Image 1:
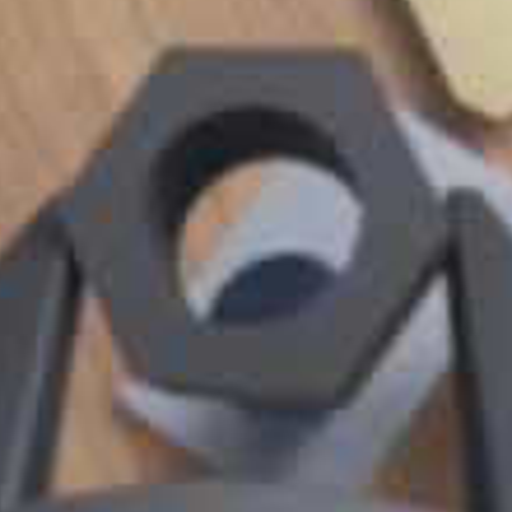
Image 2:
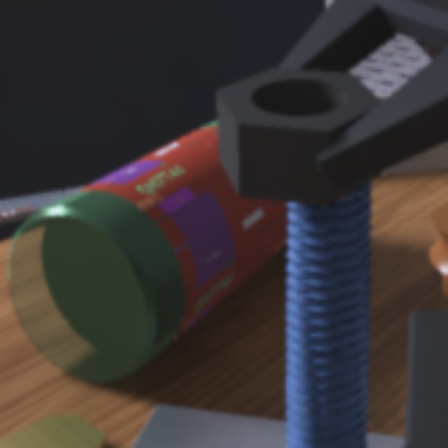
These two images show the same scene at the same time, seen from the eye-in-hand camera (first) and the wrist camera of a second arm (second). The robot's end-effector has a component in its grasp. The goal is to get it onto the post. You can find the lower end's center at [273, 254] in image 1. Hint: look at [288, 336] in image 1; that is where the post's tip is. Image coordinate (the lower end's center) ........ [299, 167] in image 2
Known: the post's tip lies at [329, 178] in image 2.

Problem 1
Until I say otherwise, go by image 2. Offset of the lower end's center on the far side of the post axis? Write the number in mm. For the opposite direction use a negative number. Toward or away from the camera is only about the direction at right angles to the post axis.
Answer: -5.8
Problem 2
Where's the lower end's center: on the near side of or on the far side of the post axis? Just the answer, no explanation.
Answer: near side
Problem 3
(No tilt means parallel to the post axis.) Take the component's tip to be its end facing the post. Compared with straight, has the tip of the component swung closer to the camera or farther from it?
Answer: farther
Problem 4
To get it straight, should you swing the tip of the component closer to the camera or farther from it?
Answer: closer
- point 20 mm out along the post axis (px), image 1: [284, 320]
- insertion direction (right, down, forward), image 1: [0.10, 0.08, 0.99]
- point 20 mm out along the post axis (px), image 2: [330, 108]
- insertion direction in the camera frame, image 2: [0.00, 0.98, 0.20]
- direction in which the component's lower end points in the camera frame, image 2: [0.00, 0.95, 0.31]
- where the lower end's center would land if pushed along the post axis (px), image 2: [298, 186]
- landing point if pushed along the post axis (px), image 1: [274, 261]
